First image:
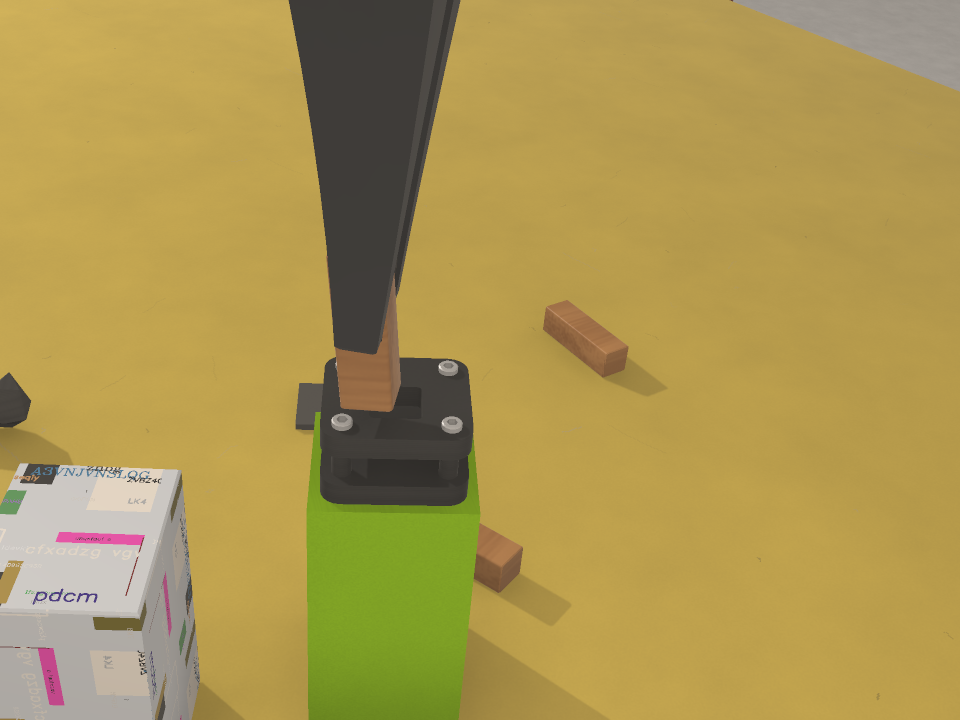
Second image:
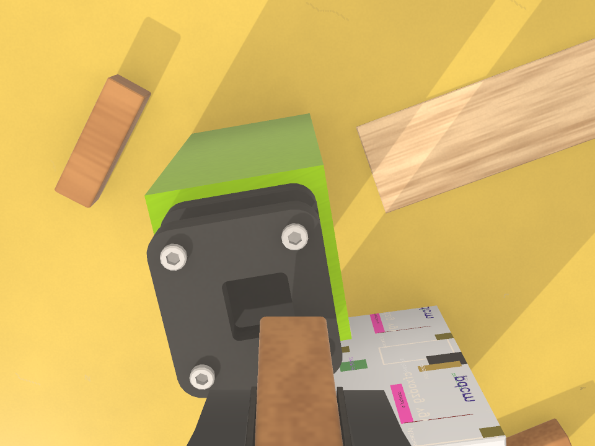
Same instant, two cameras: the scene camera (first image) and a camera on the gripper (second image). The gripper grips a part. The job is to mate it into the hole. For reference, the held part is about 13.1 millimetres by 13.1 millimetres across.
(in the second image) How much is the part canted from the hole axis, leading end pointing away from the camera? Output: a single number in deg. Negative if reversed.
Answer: -5
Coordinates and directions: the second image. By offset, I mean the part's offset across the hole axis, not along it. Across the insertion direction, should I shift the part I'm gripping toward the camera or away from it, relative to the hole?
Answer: I should shift it toward the camera.
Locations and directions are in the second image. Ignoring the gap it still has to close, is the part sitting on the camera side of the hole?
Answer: No
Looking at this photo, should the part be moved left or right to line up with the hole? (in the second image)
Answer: It should be moved left.
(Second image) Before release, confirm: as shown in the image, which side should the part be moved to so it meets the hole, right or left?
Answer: Left
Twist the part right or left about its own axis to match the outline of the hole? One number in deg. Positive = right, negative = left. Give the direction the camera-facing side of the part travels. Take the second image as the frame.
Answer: -10
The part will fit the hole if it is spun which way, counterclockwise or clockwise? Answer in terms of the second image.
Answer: counterclockwise
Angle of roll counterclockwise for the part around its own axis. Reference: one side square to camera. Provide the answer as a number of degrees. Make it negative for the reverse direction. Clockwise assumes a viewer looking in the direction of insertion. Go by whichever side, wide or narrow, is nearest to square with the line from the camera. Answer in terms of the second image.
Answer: -3
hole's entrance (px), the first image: (395,402)
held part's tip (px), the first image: (371,395)
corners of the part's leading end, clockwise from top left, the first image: (351,378), (401,382), (392,413), (339,409)
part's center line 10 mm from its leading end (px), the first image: (368,362)
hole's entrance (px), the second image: (259,307)
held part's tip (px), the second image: (292,344)
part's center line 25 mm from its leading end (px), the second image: (296,426)
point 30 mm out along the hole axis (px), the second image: (253,383)
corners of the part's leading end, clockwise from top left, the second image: (260,315), (326,315), (324,371), (260,371)
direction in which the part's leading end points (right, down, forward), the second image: [-0.03, -0.38, 0.93]
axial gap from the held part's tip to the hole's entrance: 6 mm
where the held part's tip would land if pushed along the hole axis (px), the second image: (292,330)
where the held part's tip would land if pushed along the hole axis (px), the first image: (370,415)
